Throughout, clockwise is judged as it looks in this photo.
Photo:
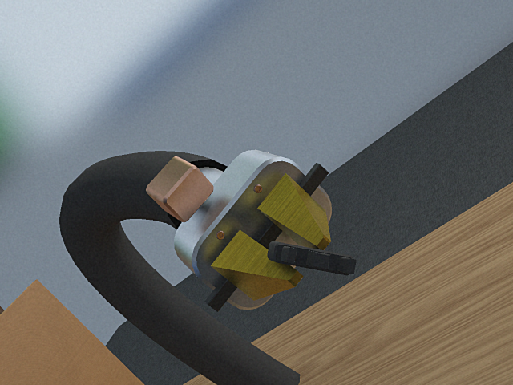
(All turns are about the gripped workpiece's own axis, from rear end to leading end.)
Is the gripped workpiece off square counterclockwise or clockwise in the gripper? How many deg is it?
counterclockwise, 29°
